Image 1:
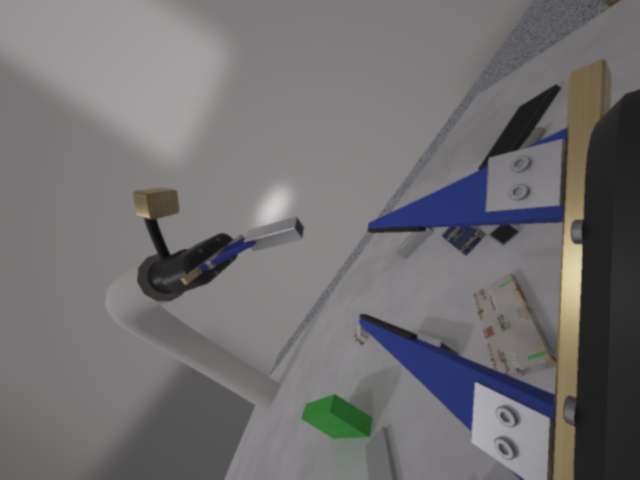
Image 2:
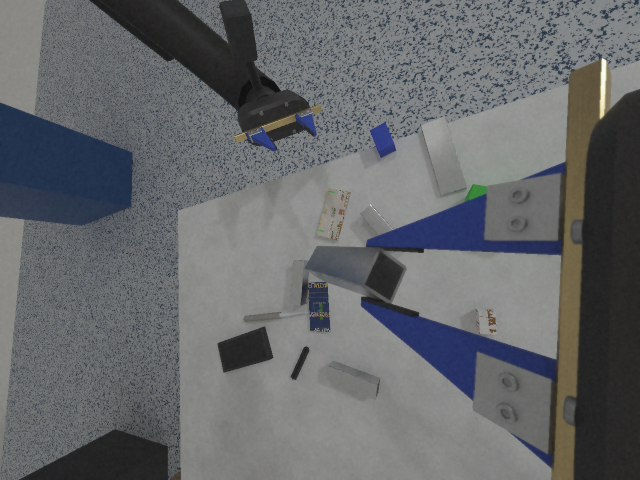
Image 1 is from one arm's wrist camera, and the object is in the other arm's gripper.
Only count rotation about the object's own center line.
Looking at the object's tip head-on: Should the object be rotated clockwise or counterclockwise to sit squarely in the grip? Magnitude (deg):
25° clockwise
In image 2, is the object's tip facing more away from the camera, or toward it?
away
